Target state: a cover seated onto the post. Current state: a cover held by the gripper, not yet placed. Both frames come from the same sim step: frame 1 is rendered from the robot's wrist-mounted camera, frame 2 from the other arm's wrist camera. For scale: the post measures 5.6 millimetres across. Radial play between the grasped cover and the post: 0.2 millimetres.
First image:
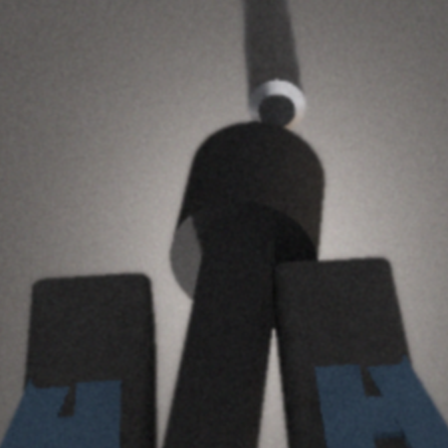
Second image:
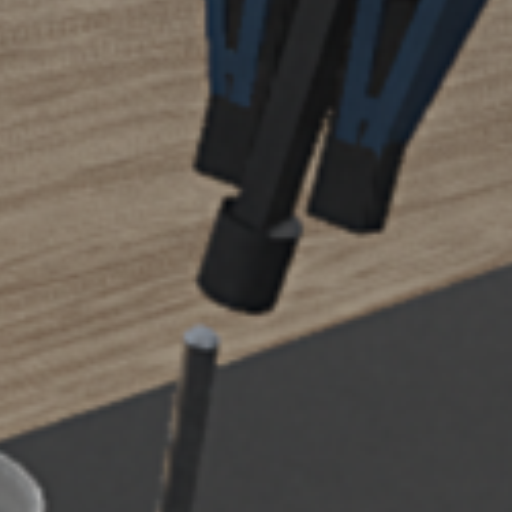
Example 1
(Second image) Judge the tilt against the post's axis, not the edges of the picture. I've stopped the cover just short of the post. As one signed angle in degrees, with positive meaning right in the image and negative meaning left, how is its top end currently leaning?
9°
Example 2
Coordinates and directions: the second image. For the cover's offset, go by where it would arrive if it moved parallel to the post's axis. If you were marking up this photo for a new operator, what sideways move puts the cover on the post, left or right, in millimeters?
Left, 4.0 mm
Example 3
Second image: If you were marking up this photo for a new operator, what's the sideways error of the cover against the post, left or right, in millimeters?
Right, 4.0 mm
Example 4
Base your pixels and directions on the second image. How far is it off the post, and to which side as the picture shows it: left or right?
4.0 mm to the right
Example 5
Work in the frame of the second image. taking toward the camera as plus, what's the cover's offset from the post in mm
-2.2 mm
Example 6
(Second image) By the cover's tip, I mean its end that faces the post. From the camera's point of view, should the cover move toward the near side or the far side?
Toward the near side.
